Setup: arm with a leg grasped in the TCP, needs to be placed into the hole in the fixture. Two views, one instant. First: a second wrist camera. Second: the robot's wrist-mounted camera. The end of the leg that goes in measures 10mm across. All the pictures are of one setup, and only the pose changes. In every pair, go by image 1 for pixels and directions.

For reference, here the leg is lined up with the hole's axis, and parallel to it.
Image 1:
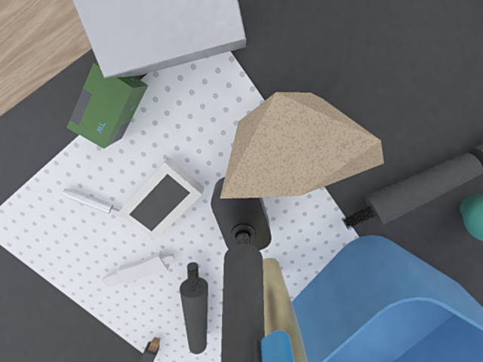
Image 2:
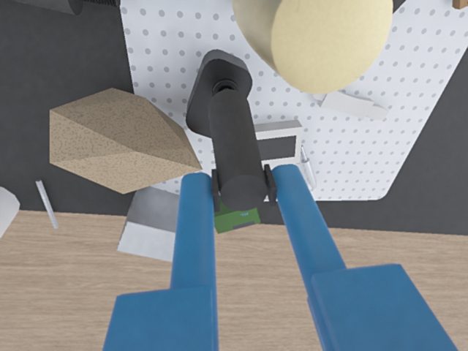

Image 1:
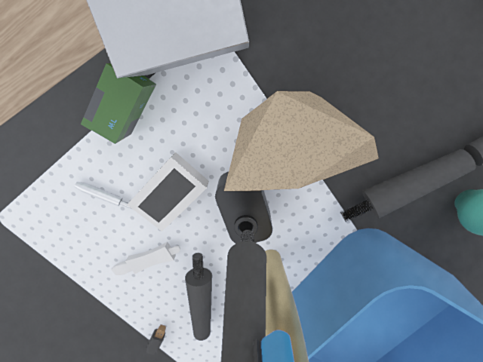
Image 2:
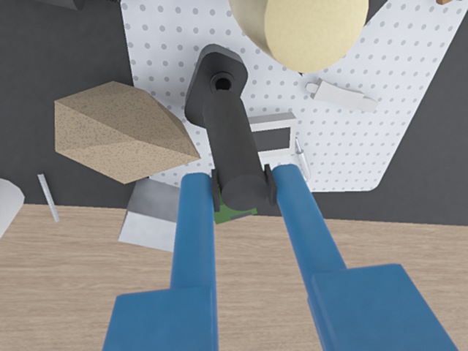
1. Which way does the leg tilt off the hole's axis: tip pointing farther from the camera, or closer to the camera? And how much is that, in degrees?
1.2° closer

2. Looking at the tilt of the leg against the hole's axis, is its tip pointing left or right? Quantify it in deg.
1.3° right

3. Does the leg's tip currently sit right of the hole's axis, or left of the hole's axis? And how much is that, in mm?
1 mm right
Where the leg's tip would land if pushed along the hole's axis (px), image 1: (247, 224)

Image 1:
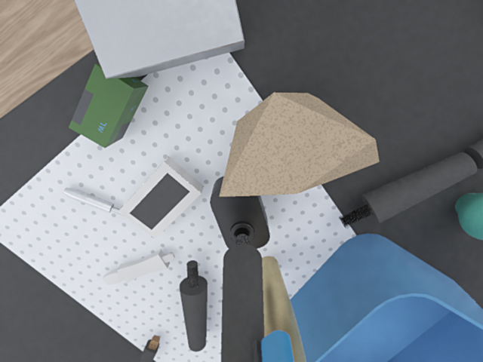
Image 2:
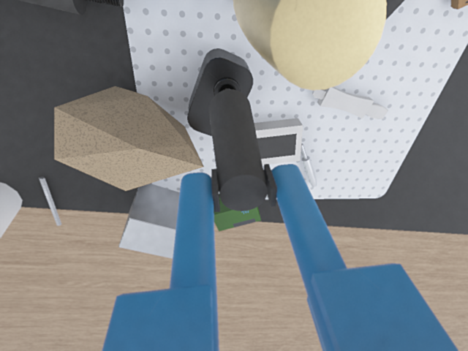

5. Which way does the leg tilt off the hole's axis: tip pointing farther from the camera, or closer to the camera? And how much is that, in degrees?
0.2° farther

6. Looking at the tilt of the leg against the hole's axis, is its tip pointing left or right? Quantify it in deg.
0.2° left

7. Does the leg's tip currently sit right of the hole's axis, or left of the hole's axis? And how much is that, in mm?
0 mm
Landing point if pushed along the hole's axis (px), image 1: (242, 234)
